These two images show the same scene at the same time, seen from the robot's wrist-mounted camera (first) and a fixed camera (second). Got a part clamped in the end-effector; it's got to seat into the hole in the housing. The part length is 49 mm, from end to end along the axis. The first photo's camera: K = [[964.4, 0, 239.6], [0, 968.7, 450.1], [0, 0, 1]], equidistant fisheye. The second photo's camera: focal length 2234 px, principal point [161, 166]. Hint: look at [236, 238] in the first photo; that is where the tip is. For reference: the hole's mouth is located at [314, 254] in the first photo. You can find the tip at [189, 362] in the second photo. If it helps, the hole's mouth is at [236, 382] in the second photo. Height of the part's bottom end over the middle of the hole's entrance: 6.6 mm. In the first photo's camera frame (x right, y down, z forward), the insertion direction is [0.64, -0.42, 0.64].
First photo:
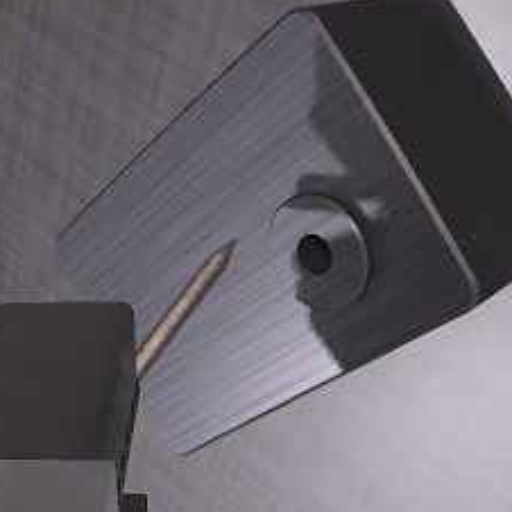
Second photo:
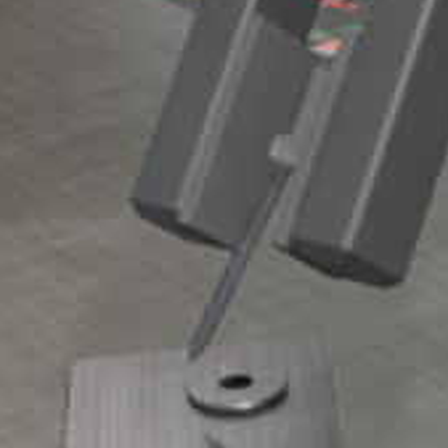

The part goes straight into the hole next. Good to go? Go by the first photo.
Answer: No. Swing the part's rear end 26° toward the top of the picture and 21° toward the viewer, pivoting on its tip. Shift the part 6 mm toward the bottom of the picture and 5 mm toward the viewer. Then guide it straight in.
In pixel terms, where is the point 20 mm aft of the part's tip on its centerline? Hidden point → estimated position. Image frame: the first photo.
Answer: [145, 356]
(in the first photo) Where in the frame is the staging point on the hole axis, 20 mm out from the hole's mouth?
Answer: [214, 303]
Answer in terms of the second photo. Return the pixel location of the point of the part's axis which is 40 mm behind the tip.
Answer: [271, 194]
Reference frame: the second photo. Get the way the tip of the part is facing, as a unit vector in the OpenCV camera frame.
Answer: [-0.29, 0.68, 0.68]
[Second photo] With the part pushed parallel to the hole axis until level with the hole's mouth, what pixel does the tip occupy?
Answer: [194, 399]
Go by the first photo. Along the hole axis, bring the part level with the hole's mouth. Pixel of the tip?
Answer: [267, 225]
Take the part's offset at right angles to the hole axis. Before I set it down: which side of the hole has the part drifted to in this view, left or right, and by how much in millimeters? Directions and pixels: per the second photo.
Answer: Left, 7 millimeters
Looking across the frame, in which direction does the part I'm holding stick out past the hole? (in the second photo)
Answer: To the left.
